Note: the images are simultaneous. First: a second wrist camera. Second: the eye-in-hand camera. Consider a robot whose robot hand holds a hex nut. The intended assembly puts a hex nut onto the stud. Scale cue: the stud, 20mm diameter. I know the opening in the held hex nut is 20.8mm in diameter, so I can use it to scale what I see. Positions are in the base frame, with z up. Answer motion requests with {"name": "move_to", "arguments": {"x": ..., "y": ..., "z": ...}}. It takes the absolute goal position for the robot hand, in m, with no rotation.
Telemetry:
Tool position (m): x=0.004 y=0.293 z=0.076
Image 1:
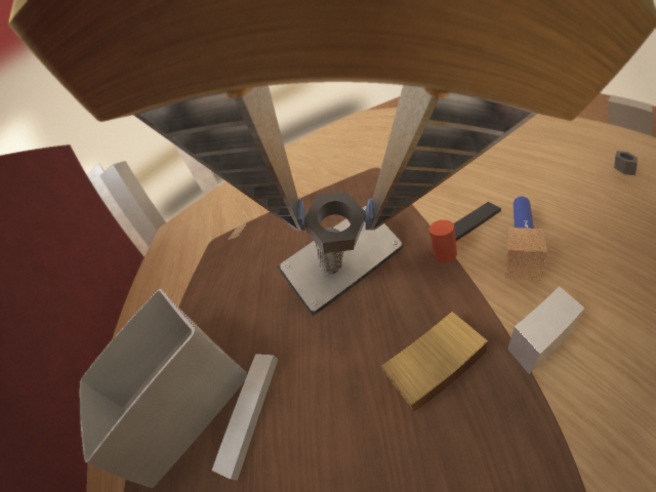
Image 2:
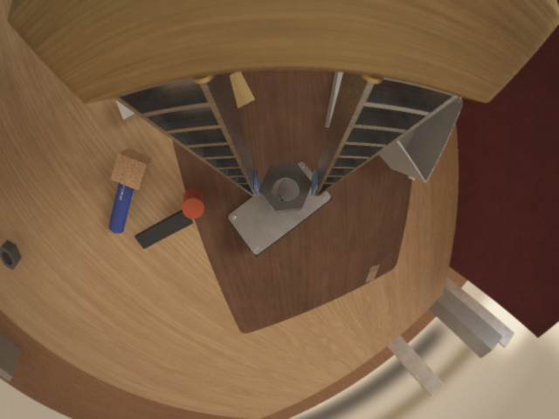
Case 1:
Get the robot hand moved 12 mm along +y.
{"name": "move_to", "arguments": {"x": 0.004, "y": 0.305, "z": 0.076}}
